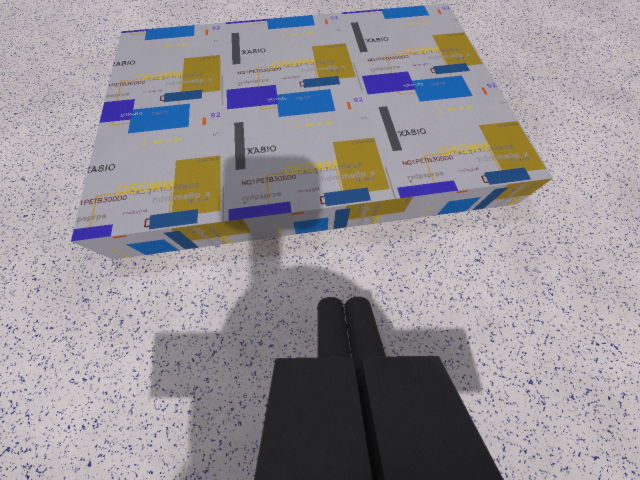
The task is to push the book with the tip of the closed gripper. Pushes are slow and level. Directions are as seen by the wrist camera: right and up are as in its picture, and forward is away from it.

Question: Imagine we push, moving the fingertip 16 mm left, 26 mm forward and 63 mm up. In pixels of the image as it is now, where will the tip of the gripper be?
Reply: (307, 167)

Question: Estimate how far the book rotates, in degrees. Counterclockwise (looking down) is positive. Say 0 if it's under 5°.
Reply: 0
